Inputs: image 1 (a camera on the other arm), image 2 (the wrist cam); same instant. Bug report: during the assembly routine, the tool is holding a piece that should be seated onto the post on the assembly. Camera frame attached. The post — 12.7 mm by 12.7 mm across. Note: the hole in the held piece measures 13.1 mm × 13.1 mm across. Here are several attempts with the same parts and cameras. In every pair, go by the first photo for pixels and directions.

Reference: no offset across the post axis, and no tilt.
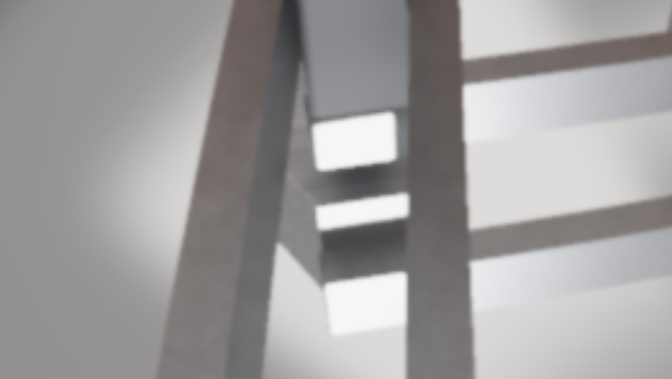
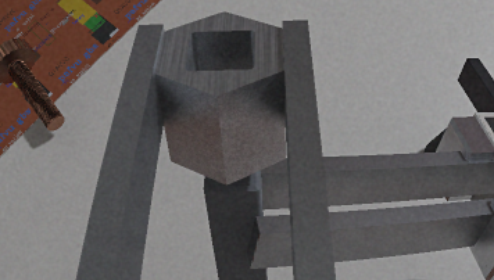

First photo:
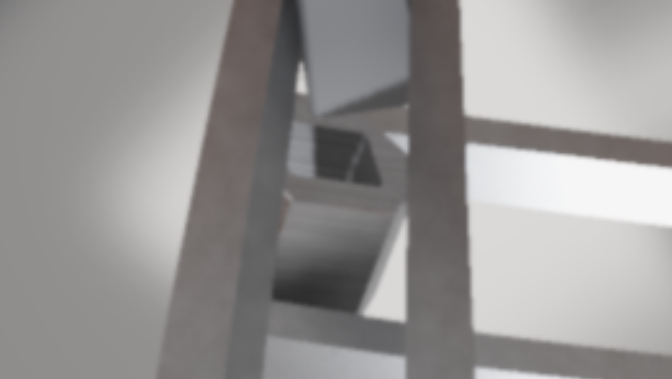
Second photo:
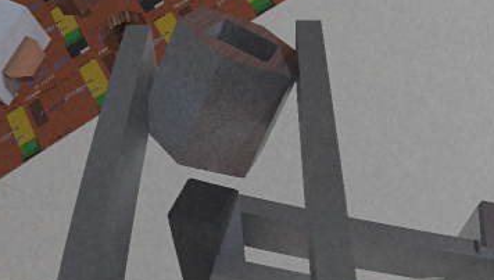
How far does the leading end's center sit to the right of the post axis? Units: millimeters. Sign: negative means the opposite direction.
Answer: -4

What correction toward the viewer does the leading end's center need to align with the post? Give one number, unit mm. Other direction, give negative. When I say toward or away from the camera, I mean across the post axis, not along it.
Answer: 0

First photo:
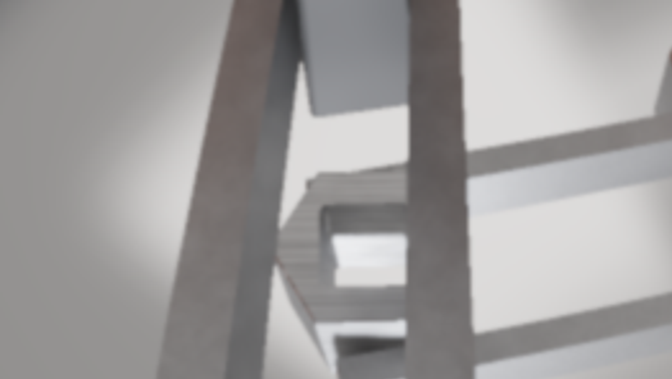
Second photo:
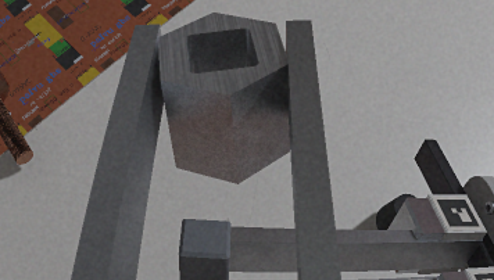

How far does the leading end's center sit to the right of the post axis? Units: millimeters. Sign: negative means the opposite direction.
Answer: 0

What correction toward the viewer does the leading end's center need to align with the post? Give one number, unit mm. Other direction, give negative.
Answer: -5

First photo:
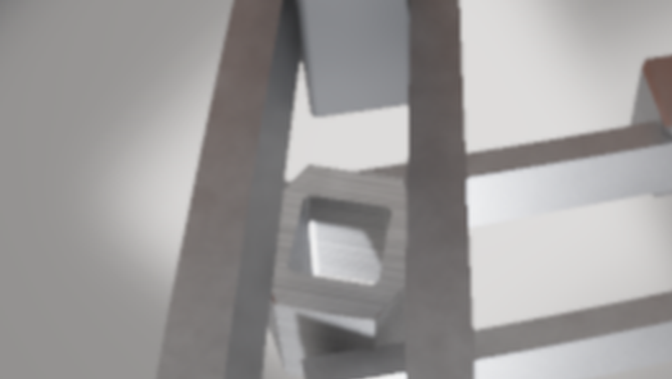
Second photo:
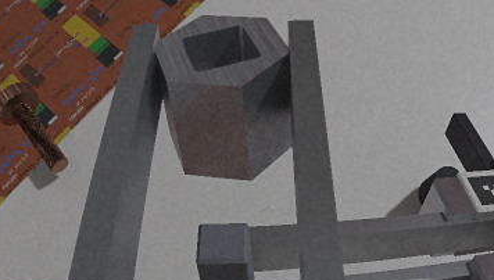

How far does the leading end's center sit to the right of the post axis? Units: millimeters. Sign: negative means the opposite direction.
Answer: -4

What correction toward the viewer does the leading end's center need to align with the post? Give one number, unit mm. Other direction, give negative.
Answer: -5

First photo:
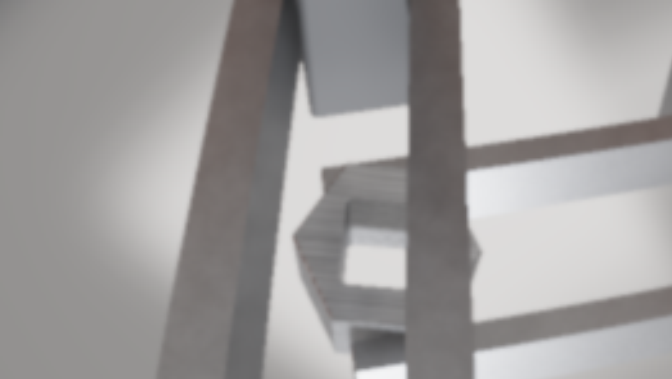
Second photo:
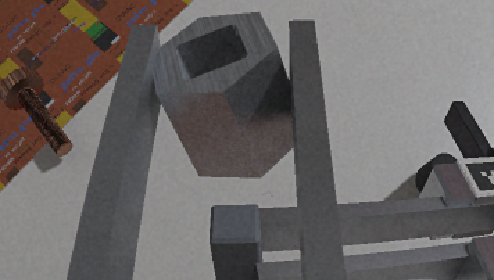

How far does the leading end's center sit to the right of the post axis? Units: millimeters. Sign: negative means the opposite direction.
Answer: 3

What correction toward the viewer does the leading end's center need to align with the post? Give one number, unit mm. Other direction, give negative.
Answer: -5

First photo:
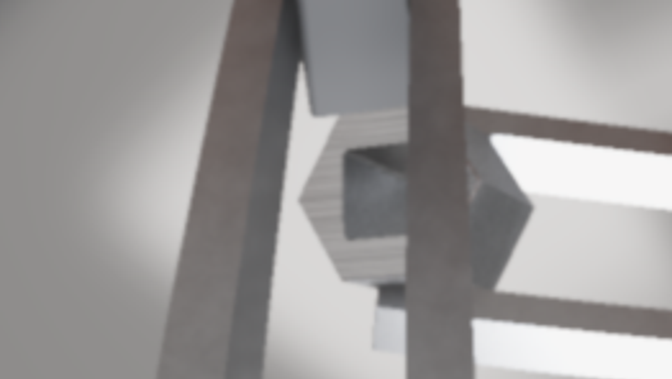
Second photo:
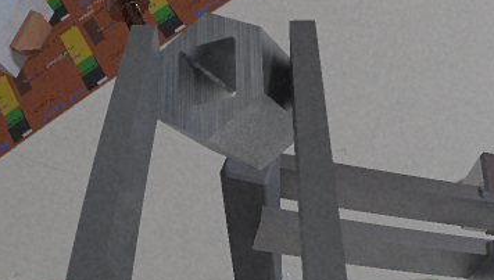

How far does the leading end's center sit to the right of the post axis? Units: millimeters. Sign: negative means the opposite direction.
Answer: 3

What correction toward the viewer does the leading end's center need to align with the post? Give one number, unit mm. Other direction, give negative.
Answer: -3
